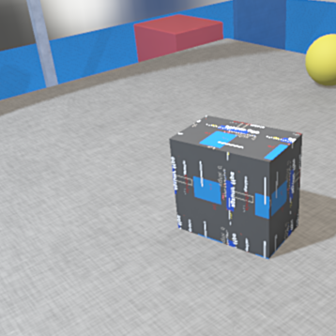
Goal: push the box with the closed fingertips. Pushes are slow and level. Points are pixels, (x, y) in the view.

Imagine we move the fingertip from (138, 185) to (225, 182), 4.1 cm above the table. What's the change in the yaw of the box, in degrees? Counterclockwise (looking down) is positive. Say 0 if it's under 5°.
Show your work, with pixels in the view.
In the view, it goes mostly right.
The center of mass is at (236, 183).
The push's line passes through the center of mass.
Pushing right, through the center of mass, slides it with almost no turn.
Answer: 0
